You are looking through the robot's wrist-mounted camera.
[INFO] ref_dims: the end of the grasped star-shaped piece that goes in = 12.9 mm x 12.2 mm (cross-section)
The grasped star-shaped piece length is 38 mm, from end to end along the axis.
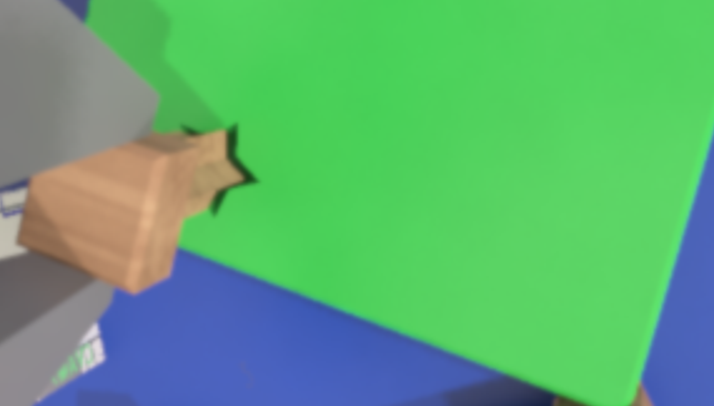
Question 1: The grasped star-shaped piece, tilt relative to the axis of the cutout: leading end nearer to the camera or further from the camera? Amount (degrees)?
0°
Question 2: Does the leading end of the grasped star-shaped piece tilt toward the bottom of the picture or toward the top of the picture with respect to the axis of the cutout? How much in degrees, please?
0°
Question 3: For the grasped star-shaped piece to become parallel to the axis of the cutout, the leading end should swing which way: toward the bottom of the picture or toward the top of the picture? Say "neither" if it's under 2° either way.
neither
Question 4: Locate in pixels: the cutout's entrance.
(211, 165)
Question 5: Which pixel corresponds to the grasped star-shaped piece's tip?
(204, 165)
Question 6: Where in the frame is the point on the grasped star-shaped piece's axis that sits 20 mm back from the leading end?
(149, 182)
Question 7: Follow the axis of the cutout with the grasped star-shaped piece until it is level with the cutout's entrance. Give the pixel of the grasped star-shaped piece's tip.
(207, 164)
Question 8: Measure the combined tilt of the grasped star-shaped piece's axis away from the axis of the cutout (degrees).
0°
